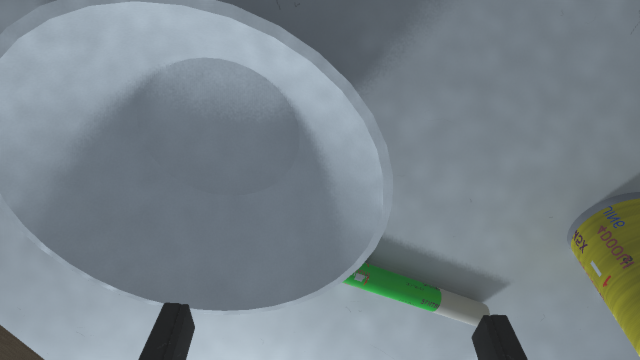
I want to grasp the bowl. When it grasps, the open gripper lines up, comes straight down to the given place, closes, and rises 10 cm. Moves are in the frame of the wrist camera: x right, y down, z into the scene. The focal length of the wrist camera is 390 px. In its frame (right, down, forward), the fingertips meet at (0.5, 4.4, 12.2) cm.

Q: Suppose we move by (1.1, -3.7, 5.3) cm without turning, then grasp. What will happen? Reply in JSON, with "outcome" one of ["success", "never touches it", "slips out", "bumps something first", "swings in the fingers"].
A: {"outcome": "swings in the fingers"}

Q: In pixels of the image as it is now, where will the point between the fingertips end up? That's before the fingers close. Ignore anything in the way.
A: (355, 196)
